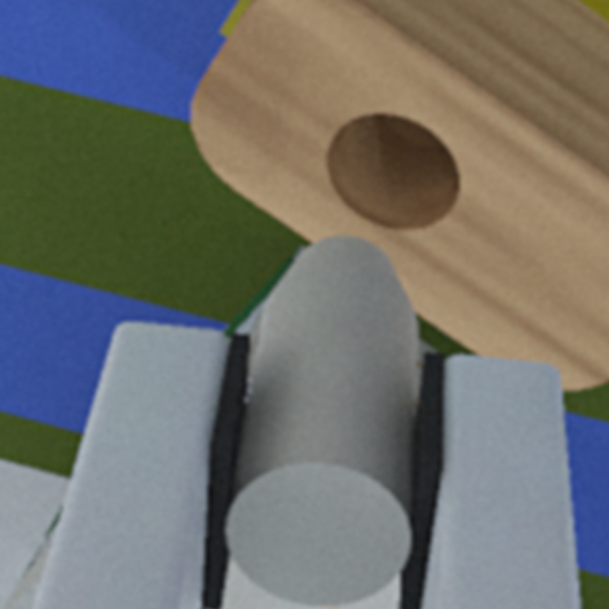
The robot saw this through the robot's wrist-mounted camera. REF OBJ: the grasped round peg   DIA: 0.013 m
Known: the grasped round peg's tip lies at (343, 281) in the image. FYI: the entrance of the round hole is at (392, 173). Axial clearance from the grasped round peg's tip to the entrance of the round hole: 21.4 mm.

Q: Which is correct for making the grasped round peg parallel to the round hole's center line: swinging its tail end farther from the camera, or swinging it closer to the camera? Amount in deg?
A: 14° farther

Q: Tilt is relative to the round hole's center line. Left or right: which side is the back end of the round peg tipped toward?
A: Right

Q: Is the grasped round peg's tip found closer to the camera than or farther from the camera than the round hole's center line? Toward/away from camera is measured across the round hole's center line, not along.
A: closer
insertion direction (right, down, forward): [0.34, -0.67, 0.66]
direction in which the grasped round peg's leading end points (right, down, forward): [0.09, -0.59, 0.80]
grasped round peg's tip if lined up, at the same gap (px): (322, 310)
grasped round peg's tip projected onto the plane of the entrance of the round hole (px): (413, 144)
